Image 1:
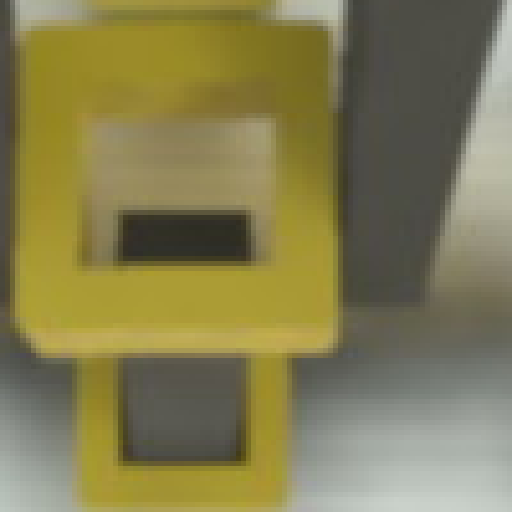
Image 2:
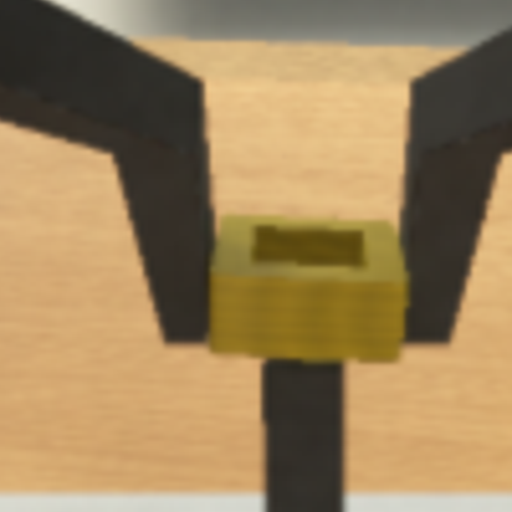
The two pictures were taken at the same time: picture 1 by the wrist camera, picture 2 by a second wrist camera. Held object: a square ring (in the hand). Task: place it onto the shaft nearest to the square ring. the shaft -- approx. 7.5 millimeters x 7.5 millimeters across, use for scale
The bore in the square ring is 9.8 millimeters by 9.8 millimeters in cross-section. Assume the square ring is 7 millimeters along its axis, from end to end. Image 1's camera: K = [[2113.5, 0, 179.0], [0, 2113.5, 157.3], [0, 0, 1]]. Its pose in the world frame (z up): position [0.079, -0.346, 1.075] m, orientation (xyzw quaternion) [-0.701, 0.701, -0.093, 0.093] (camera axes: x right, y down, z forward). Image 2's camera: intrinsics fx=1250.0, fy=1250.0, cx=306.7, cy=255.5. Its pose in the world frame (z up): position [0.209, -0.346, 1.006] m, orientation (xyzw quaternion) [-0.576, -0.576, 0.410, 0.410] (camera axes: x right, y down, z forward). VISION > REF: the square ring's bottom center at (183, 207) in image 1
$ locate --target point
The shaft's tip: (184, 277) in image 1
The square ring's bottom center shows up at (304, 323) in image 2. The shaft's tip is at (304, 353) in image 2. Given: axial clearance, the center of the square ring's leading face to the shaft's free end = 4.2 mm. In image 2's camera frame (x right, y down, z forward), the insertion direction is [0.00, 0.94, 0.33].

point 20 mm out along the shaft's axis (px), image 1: (185, 187)
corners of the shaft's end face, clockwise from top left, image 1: (116, 210), (251, 210), (253, 344), (115, 344)
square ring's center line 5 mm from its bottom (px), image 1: (178, 183)
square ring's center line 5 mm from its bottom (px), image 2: (307, 270)
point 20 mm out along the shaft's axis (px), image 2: (304, 141)
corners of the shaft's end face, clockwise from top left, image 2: (264, 337), (344, 337), (346, 370), (261, 370)
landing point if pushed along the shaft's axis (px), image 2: (304, 367)
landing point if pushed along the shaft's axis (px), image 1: (183, 225)
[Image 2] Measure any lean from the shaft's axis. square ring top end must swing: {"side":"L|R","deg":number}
{"side":"L","deg":3}
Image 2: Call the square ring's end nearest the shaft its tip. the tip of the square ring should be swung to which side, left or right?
right
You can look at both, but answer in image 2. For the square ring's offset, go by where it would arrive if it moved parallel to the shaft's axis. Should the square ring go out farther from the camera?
Yes
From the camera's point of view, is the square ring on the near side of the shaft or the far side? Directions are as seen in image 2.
The near side.
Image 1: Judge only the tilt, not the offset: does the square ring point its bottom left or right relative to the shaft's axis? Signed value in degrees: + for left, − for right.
-3
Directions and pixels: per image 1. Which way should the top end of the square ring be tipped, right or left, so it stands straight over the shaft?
It should be tipped right.
